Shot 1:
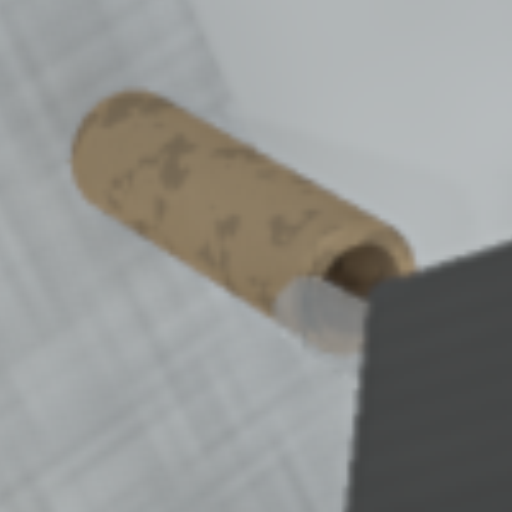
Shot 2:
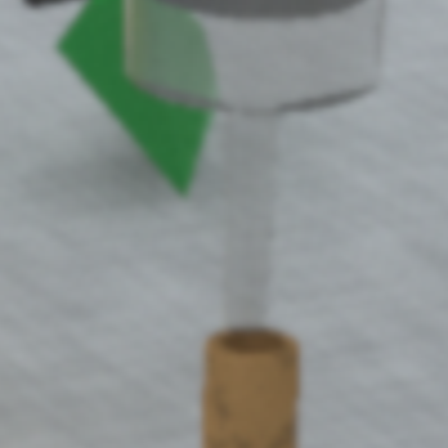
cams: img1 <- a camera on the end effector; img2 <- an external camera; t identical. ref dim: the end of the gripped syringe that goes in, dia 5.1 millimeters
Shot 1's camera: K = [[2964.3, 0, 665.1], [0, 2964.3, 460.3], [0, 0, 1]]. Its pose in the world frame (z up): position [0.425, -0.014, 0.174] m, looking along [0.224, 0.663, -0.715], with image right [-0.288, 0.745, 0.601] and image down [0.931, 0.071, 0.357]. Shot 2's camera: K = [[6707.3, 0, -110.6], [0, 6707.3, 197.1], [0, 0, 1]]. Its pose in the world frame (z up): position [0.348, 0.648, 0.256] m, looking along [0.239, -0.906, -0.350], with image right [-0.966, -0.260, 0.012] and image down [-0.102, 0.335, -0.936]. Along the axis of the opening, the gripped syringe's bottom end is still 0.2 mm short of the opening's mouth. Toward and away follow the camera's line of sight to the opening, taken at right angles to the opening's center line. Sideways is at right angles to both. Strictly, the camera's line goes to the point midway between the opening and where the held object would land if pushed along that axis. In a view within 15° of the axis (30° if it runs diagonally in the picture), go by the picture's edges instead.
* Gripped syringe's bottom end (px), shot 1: [302, 307]
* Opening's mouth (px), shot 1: [359, 290]
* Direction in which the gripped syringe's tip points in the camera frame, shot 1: [-0.60, -0.36, 0.71]
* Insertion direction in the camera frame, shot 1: [-0.60, -0.36, 0.71]
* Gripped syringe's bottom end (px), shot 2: [245, 324]
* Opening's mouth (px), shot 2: [252, 342]
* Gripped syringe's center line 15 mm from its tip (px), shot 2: [250, 170]
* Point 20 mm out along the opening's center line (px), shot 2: [259, 135]
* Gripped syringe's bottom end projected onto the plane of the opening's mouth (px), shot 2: [245, 325]
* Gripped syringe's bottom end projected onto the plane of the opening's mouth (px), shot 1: [301, 306]
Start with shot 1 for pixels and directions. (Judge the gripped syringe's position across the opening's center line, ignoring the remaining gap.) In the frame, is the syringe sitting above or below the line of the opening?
Below
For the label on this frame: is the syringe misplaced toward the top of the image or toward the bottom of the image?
Bottom
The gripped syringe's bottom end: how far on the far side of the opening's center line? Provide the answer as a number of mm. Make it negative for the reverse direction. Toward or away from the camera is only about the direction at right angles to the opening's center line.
-3.1
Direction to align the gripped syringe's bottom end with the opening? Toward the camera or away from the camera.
Away
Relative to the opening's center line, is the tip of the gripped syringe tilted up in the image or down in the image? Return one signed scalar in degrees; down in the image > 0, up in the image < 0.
0
